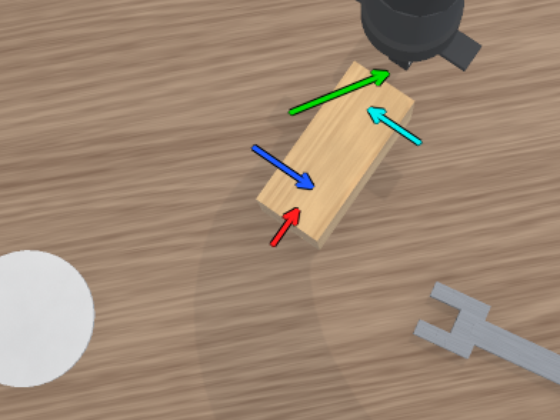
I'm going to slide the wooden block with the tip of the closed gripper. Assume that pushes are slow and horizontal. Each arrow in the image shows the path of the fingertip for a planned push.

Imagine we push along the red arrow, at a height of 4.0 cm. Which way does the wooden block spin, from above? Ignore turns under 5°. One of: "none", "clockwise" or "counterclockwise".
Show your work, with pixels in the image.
The push goes from [273, 244] to [296, 210].
In the image, it goes mostly up.
The center of mass is at [336, 157].
The push's line passes through the center of mass.
Pushing up, through the center of mass, slides it with almost no turn.
Answer: none
